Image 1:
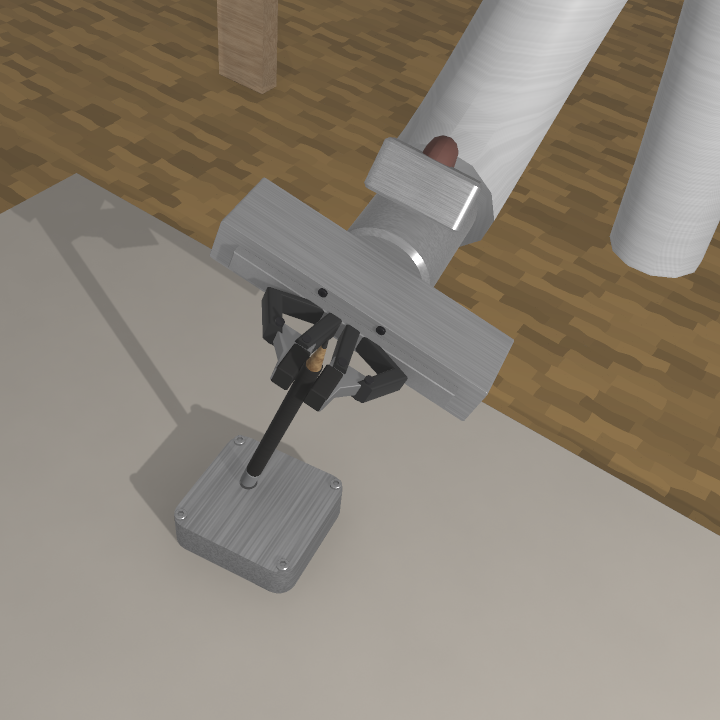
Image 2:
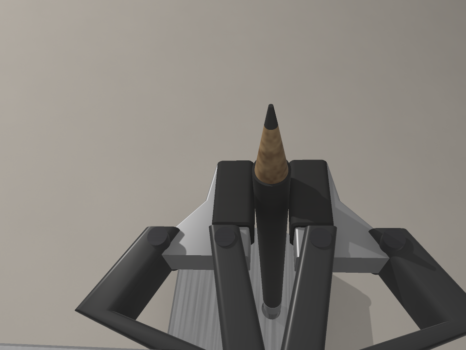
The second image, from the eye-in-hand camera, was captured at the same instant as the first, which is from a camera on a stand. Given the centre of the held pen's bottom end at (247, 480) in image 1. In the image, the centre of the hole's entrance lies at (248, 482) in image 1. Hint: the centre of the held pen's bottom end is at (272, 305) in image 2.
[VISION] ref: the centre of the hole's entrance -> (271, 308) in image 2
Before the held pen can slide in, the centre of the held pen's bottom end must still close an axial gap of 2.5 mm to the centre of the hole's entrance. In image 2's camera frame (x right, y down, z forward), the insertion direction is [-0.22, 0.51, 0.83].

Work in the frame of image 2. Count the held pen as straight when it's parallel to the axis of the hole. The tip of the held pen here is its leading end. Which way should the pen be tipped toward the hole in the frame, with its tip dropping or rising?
rising
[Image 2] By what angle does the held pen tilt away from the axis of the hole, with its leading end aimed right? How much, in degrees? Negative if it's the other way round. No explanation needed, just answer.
17.8
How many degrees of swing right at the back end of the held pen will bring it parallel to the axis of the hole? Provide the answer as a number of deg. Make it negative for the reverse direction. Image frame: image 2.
17.8
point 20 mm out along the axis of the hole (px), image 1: (248, 460)
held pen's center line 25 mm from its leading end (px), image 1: (259, 460)
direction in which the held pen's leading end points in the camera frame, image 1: [-0.34, 0.54, 0.77]
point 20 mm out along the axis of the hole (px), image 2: (284, 300)
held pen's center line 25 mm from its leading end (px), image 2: (272, 291)
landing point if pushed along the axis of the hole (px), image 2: (270, 306)
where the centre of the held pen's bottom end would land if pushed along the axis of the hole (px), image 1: (247, 483)
